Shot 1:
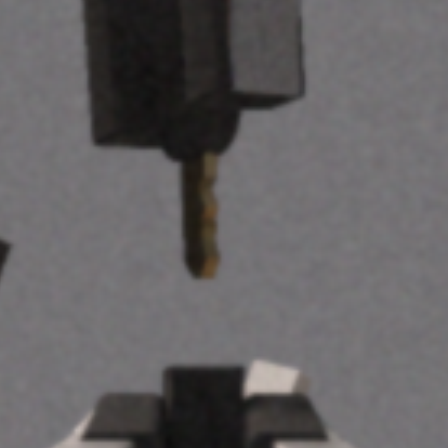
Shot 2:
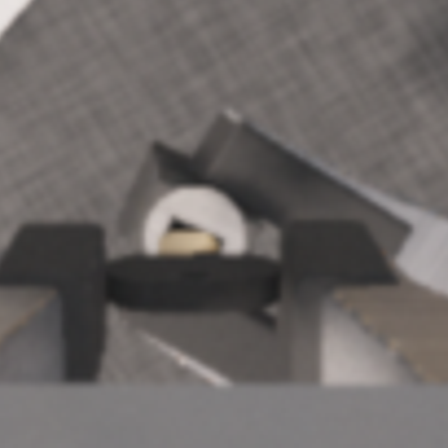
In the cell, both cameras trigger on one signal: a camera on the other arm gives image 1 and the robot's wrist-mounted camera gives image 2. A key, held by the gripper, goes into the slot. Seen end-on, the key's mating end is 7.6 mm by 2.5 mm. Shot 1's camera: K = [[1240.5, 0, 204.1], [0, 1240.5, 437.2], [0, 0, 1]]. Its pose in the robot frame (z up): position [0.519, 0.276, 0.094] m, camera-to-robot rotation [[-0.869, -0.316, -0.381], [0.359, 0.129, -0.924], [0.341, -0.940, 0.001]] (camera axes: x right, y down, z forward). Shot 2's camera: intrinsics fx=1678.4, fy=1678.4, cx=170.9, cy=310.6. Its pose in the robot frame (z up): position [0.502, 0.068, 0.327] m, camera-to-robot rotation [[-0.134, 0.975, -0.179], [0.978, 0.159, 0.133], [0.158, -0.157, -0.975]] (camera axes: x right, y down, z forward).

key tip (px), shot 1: [203, 279]
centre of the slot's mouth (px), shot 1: [201, 366]
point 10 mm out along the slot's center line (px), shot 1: [200, 300]
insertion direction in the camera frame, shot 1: [0.02, 1.00, 0.05]
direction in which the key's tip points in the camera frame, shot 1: [0.04, 1.00, 0.05]
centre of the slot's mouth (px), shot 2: [194, 237]
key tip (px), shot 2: [188, 241]
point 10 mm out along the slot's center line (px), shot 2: [196, 247]
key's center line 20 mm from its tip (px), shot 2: [191, 268]
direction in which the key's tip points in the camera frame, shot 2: [0.00, -0.20, 0.98]
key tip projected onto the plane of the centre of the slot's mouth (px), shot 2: [187, 227]
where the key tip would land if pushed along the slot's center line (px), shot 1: [205, 366]

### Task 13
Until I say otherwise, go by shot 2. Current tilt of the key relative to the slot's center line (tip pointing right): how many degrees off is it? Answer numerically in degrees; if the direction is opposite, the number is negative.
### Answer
0

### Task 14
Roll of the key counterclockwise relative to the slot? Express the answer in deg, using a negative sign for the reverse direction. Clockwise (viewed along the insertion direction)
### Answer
25

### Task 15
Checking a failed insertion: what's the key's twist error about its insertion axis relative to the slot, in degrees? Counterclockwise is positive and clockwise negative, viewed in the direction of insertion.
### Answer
25°

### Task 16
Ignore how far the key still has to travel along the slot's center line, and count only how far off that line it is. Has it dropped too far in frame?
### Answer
No

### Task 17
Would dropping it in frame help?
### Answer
Yes

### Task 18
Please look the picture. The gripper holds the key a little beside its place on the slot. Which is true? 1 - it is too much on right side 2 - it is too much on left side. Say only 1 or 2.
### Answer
2

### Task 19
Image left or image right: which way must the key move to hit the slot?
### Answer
Image right
